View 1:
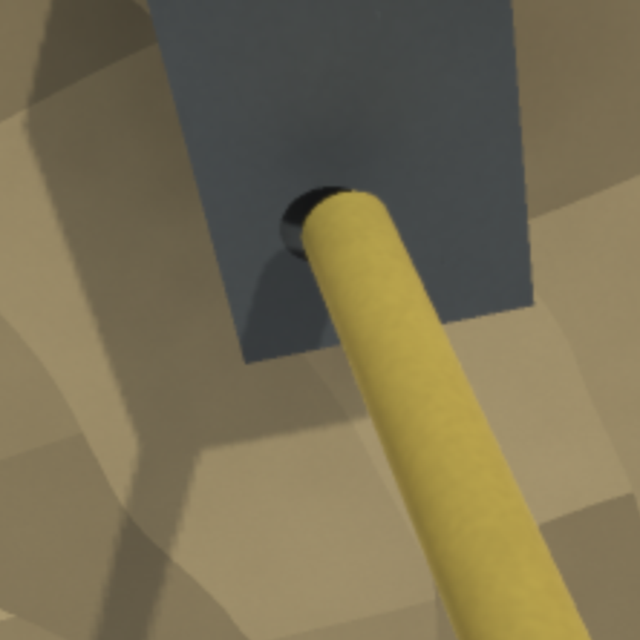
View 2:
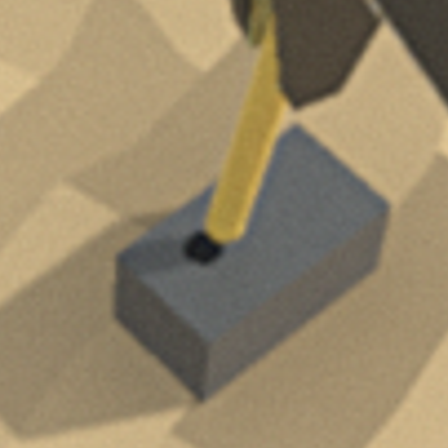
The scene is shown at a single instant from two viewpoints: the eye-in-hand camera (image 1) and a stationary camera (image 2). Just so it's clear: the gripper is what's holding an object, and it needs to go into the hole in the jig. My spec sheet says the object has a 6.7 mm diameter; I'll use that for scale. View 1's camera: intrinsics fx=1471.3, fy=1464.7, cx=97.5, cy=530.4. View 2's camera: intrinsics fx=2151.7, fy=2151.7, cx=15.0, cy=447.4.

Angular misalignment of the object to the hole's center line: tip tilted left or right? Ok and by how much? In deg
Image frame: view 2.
left, 6°
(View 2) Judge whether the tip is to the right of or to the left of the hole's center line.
right
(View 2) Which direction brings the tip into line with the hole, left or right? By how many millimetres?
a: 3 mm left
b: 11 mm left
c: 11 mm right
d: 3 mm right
a
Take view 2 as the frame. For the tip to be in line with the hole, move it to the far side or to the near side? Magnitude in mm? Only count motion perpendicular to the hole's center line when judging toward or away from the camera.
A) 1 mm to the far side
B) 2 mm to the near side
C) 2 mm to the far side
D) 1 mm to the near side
B
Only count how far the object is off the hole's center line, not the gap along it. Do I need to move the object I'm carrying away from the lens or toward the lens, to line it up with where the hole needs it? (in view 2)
I need to move it toward the lens.
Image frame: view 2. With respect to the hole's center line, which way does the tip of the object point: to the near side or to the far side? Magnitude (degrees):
far side, 5°
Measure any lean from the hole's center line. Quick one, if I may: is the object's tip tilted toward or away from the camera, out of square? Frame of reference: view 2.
Away
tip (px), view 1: [345, 229]
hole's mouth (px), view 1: [326, 225]
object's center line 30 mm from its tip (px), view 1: [464, 506]
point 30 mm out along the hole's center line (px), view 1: [373, 498]
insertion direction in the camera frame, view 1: [0.00, -0.74, 0.67]
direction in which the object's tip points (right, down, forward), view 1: [-0.13, -0.71, 0.70]
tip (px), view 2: [224, 224]
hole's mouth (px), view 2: [203, 247]
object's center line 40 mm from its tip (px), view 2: [265, 102]
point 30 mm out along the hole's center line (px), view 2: [213, 146]
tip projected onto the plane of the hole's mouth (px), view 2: [222, 242]
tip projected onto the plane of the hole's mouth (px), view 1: [337, 187]
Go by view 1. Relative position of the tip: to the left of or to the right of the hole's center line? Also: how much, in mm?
right, 1 mm
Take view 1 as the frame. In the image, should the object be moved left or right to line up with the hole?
Left
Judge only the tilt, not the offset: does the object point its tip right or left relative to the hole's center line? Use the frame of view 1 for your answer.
left
